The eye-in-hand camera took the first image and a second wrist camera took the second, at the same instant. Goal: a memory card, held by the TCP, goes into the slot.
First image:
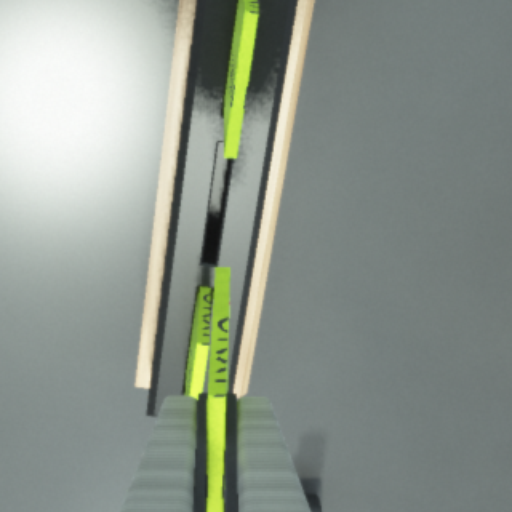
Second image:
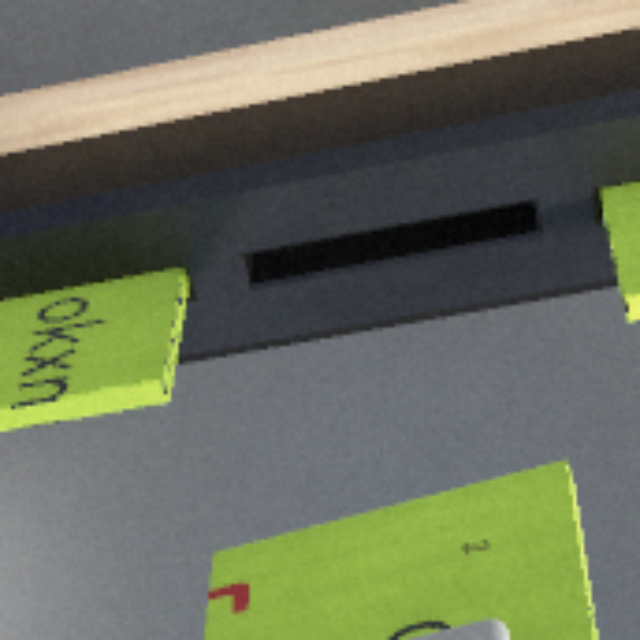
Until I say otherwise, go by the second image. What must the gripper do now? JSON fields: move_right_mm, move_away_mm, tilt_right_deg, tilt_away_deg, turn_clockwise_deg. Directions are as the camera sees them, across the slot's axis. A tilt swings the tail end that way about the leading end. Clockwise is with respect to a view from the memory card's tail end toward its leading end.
{"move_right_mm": 0.2, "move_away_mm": 1.1, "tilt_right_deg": 0, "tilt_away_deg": -1, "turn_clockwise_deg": 7}
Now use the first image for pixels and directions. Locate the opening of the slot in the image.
[217, 206]
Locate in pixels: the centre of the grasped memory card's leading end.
[221, 338]
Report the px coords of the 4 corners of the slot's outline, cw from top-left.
[218, 142], [233, 144], [215, 265], [201, 263]
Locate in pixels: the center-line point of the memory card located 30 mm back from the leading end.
[215, 466]
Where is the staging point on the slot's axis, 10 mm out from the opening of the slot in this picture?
[216, 230]
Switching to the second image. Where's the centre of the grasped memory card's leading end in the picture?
[390, 518]
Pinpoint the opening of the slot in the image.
[389, 245]
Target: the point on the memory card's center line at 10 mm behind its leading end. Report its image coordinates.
[392, 606]
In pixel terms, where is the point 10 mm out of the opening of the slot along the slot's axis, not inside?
[390, 298]
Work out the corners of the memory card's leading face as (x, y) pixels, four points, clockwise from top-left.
[213, 551], [566, 457], [574, 484], [224, 576]
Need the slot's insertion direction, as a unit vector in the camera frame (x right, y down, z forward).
[0.06, -0.59, 0.81]
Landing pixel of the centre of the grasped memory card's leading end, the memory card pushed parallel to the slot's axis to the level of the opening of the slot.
[386, 233]
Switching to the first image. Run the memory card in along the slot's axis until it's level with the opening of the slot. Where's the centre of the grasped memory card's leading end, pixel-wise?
[223, 206]
